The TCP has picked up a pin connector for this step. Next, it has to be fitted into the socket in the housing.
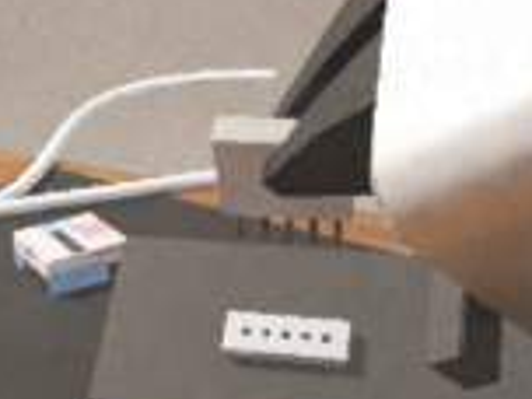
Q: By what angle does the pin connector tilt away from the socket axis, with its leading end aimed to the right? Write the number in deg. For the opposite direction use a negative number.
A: 1
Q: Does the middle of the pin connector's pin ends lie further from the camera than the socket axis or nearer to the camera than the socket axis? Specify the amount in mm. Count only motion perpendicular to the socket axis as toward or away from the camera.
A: 1 mm nearer
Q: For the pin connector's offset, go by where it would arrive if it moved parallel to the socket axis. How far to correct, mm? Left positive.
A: 2 mm
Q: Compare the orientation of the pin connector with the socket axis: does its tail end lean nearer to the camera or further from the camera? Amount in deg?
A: 0°
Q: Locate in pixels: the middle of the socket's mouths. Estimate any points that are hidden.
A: [286, 334]
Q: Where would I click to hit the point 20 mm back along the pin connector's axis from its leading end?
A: [286, 179]
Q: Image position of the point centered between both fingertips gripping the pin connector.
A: [274, 156]
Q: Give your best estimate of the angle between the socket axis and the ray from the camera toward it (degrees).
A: 28
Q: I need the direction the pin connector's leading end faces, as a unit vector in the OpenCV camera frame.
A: [0.17, 0.47, 0.86]
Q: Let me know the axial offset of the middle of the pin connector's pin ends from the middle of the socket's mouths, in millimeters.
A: 47
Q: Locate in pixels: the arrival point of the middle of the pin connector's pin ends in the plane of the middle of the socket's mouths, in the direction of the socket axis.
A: [293, 339]
